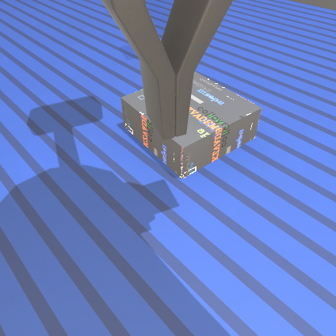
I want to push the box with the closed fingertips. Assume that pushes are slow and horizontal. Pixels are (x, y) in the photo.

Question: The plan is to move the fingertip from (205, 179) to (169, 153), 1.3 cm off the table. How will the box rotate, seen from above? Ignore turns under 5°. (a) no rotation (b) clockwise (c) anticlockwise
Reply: b
